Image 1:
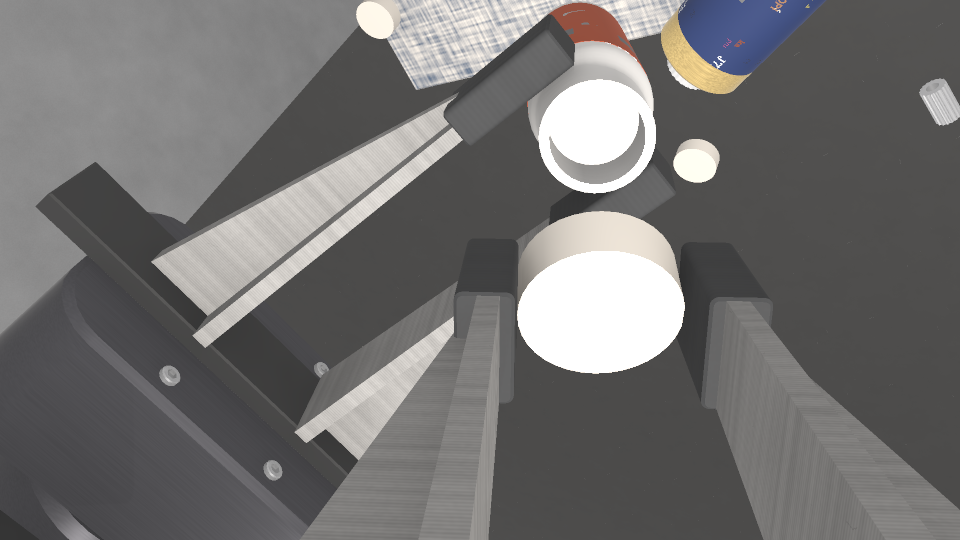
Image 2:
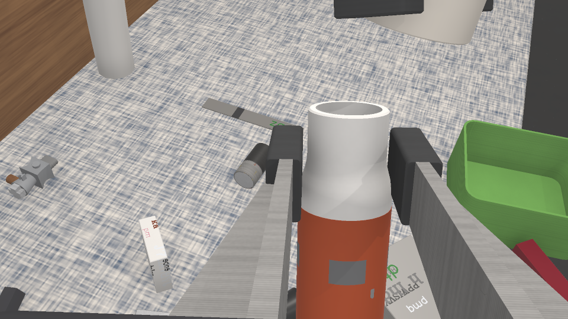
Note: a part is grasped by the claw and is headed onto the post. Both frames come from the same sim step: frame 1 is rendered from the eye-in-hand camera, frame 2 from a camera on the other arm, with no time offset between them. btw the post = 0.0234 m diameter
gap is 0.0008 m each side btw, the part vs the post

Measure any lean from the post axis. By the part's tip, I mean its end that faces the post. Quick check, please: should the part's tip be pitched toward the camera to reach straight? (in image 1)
No
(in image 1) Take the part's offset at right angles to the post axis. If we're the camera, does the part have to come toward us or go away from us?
toward us
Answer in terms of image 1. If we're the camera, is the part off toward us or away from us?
away from us
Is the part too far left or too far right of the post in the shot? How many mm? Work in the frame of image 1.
Left, 4.7 mm
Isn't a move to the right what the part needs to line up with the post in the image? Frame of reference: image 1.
Yes
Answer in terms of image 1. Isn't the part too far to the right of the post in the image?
No
